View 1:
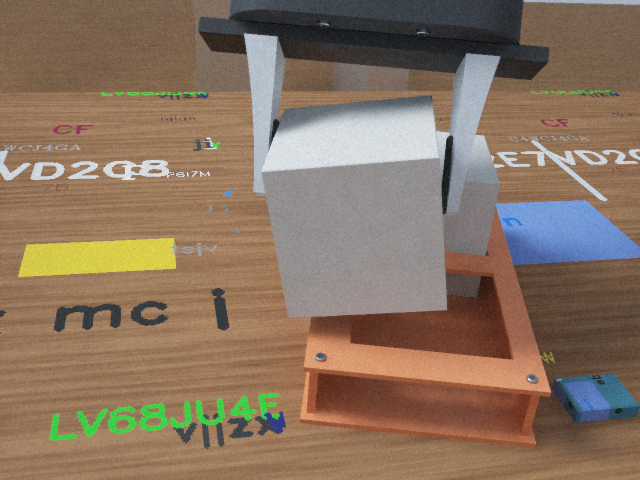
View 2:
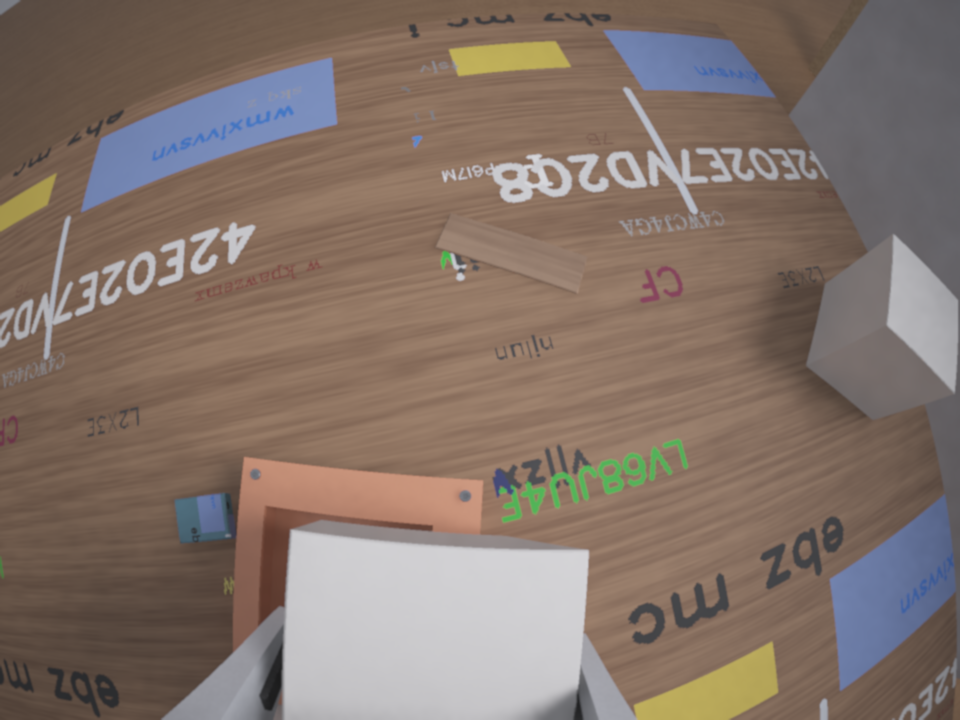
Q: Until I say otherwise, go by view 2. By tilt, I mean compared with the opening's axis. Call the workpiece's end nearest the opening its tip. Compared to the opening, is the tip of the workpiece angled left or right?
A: Left.

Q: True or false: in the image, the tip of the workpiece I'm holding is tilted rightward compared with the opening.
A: False

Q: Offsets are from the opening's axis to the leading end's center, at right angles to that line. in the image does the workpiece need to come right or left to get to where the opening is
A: left

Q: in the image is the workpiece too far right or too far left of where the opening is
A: too far right

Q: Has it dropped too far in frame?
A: Yes

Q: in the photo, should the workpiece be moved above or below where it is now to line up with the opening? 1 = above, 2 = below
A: 1
